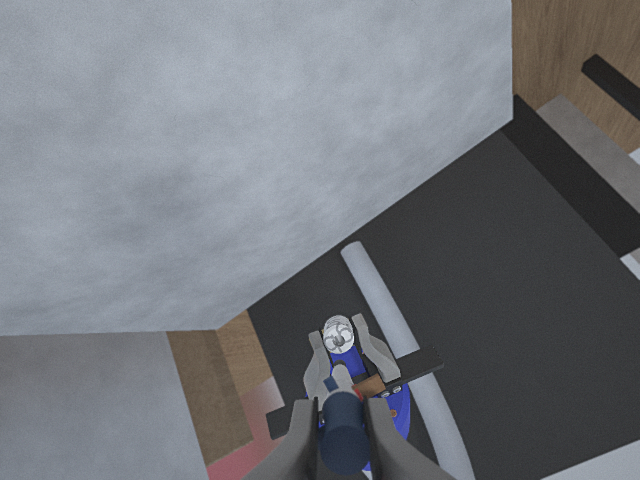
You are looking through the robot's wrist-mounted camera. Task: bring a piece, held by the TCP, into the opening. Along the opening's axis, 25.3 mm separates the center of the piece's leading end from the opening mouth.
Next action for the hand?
Shift the piece 1.7 mm toward the camera. Then slide it straight in.
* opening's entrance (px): (338, 341)
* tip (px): (339, 365)
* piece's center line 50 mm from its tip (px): (344, 434)
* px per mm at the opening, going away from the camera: 2.0
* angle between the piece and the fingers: 0°
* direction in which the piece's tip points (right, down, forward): [0.03, -0.04, 1.00]
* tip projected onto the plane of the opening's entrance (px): (338, 344)
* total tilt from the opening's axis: 1°
